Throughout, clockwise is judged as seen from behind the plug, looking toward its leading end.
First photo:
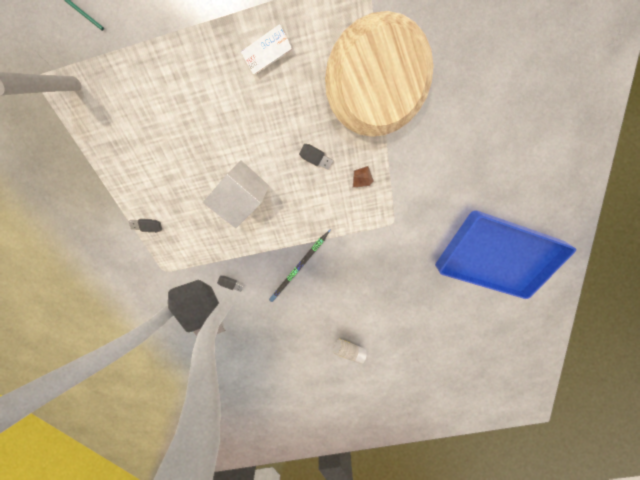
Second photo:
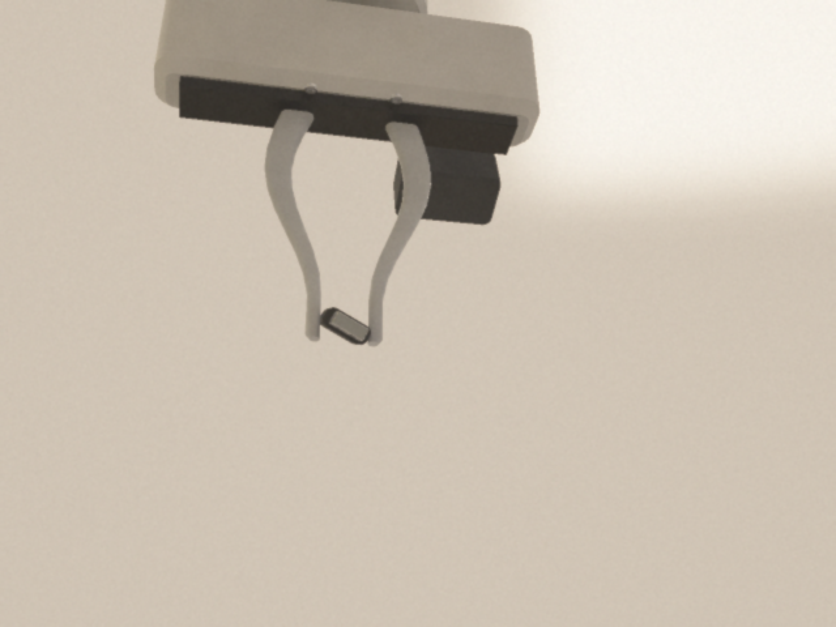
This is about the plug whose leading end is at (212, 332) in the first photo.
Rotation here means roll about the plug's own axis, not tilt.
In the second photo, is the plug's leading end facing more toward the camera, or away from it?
toward

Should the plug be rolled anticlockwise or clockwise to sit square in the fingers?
clockwise
